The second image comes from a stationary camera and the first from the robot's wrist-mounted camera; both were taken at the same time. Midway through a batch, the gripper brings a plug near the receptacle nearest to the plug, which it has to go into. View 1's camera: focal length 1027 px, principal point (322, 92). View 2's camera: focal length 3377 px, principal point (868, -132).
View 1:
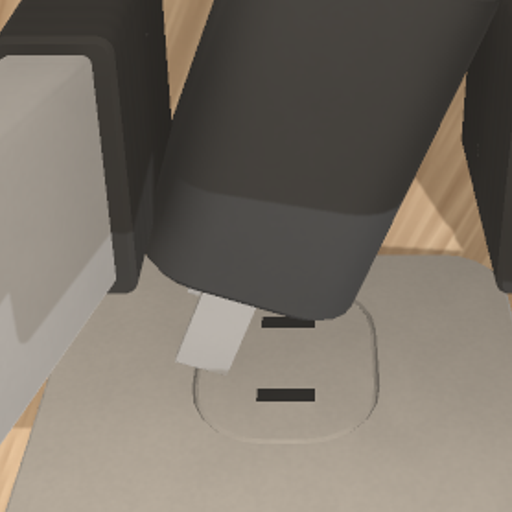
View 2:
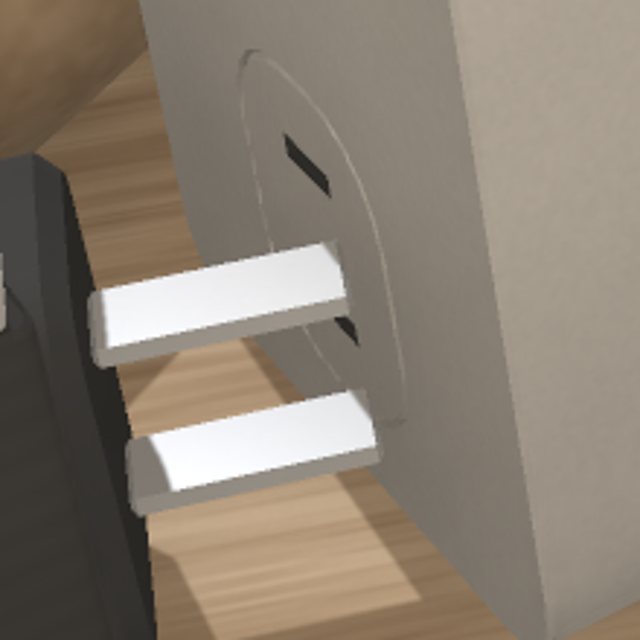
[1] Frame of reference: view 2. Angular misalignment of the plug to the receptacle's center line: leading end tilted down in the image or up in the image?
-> down

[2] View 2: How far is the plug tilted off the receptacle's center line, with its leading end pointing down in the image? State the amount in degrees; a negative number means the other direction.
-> 11.9

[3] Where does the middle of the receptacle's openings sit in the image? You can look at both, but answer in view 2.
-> (321, 240)

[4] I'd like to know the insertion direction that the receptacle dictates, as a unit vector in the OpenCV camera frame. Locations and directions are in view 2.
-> [0.82, -0.34, 0.46]

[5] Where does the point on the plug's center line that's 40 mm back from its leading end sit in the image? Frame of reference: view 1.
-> (319, 55)

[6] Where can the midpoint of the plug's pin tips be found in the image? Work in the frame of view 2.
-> (363, 350)

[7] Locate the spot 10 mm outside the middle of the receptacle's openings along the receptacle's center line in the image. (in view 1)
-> (286, 292)

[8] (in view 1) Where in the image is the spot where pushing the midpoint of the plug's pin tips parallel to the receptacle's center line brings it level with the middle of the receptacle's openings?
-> (206, 344)

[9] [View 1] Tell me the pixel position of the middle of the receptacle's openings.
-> (287, 356)

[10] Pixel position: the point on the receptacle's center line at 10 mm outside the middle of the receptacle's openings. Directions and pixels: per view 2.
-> (188, 297)

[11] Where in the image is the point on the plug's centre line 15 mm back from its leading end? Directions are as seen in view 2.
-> (138, 399)

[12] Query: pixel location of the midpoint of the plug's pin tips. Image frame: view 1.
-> (205, 330)

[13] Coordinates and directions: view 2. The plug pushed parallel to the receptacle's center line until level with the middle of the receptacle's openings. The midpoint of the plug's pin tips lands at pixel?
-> (393, 337)

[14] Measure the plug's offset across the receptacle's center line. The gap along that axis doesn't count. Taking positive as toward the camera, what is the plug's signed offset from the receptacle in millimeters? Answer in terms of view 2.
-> +6.5 mm

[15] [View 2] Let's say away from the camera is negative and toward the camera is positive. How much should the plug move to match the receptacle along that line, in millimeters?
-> -6.5 mm

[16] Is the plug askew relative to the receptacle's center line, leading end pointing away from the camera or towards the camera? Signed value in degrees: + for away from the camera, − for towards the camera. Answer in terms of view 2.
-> -16.7

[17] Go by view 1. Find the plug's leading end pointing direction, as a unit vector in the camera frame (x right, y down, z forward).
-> [-0.35, 0.83, 0.43]
